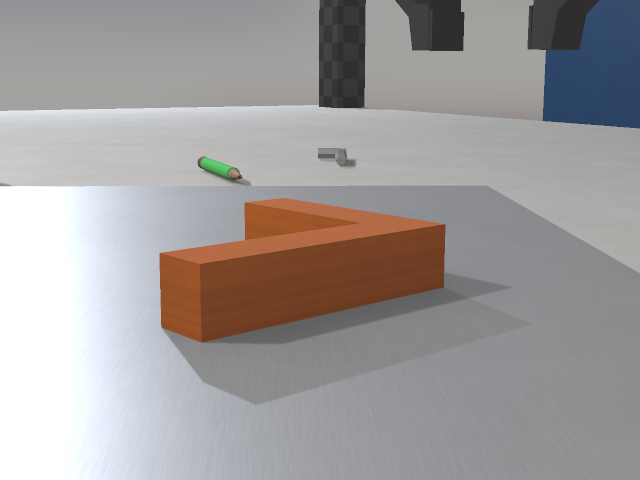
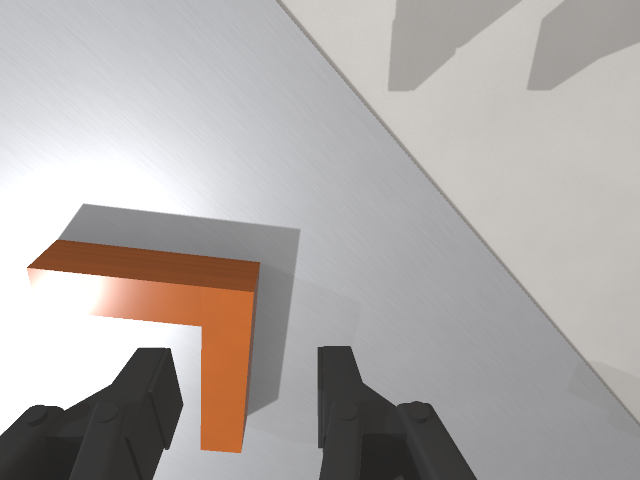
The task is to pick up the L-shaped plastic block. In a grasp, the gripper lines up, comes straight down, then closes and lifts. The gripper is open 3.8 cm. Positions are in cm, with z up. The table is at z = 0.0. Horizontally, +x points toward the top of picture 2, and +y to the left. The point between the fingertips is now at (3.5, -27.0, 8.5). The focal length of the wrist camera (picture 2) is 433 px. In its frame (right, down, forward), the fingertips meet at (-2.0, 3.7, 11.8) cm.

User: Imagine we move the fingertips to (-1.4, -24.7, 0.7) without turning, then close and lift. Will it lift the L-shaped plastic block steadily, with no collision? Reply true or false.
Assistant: true
